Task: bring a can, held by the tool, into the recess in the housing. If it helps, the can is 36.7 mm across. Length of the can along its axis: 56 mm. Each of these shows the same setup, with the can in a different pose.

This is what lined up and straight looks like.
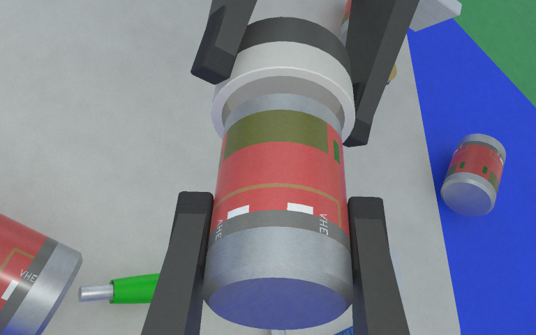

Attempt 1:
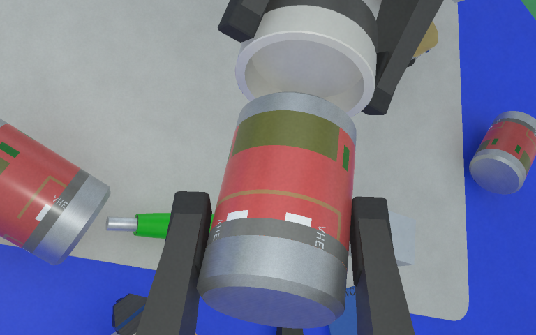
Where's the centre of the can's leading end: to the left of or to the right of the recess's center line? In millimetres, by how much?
0 mm
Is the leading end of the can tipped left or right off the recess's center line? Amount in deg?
1 deg left
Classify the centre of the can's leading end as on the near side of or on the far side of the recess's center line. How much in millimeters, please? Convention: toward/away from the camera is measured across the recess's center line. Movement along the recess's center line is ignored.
1 mm to the far side
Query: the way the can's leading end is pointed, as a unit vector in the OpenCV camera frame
[0.14, -0.80, 0.58]

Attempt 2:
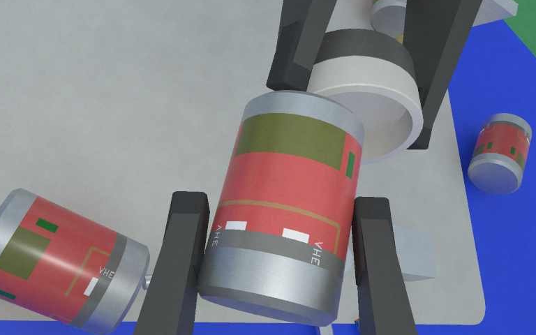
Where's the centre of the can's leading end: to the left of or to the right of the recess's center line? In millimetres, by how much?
15 mm left
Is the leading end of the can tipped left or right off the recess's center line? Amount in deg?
11 deg right
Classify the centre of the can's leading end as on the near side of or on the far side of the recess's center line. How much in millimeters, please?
15 mm to the near side
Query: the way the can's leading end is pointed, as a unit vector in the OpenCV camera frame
[0.20, -0.88, 0.43]

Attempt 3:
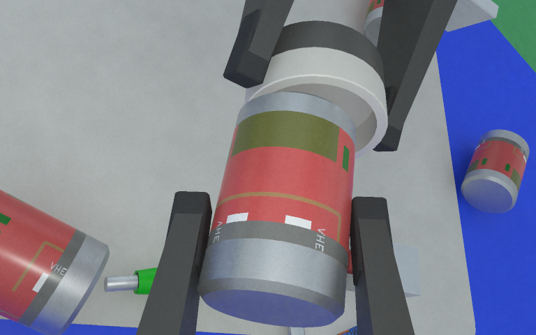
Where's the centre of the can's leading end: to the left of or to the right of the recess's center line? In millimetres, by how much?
5 mm left
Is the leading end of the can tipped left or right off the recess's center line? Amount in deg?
4 deg right
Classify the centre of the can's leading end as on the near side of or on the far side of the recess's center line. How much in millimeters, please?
4 mm to the near side
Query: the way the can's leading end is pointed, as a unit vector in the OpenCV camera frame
[0.14, -0.82, 0.55]

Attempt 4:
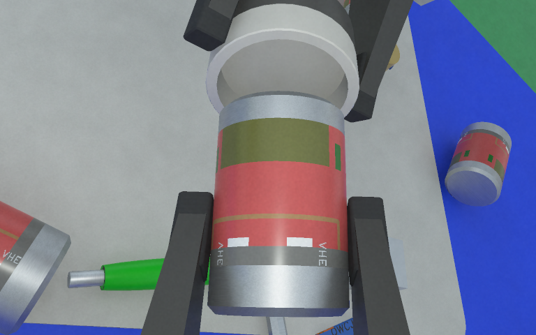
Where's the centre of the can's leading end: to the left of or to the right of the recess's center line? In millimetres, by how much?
0 mm
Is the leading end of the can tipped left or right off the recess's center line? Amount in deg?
1 deg left
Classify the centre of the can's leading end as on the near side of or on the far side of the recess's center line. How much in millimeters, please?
3 mm to the far side
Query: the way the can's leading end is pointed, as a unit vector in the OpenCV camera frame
[0.01, -0.94, 0.33]

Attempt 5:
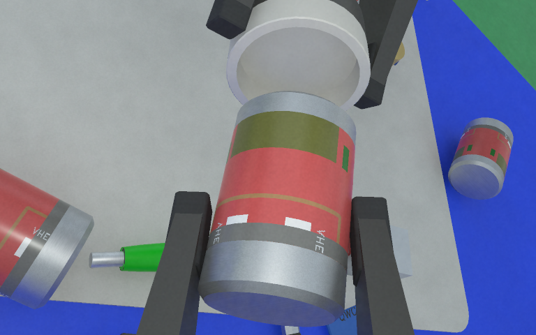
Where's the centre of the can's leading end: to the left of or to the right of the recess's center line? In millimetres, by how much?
0 mm
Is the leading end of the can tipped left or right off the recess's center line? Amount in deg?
6 deg right
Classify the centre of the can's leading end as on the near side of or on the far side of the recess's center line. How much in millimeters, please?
6 mm to the far side
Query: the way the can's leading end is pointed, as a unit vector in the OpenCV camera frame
[0.14, -0.83, 0.54]
